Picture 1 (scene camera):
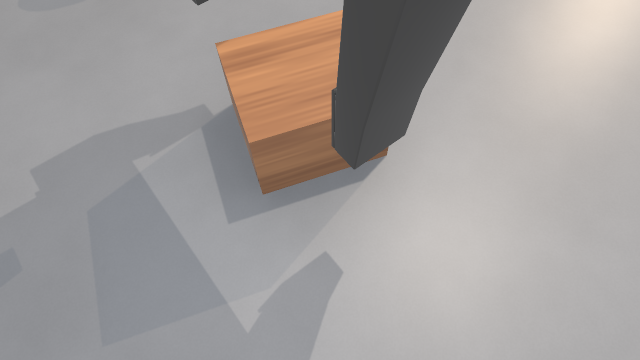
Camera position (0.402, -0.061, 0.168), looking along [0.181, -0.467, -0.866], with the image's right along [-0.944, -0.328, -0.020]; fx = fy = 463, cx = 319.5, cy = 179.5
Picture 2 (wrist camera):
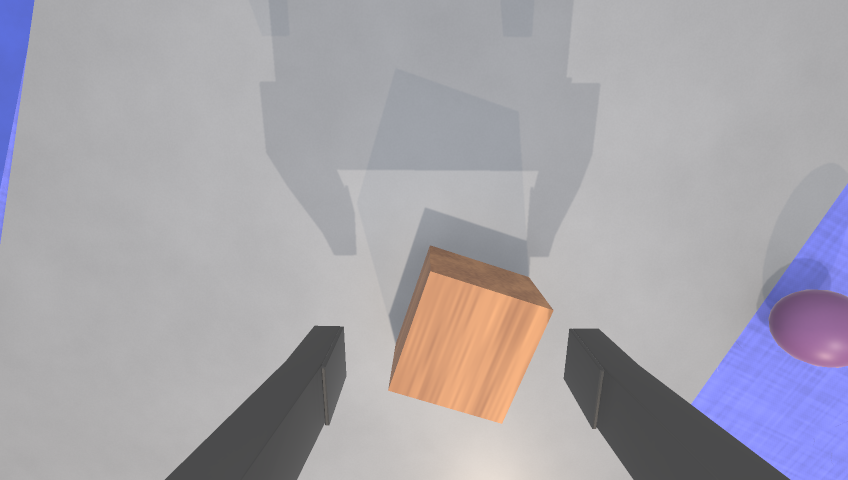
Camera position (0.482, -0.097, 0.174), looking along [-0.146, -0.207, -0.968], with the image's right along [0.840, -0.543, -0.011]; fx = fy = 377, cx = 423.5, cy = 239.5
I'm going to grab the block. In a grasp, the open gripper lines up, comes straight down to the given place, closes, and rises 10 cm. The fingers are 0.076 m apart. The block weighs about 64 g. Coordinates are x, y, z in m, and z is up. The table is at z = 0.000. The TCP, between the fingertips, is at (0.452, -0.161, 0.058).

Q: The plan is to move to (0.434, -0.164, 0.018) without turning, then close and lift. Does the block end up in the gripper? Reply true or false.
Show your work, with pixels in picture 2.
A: Open fingertips: (334, 327) and (501, 329)
Their height above the table: 0.018 m
Way in: a finger hits the block at (514, 331).
Answer: false

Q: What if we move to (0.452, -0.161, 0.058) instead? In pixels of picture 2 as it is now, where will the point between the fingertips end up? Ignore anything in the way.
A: (455, 352)

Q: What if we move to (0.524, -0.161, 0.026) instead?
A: (602, 222)

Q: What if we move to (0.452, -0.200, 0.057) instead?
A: (510, 431)
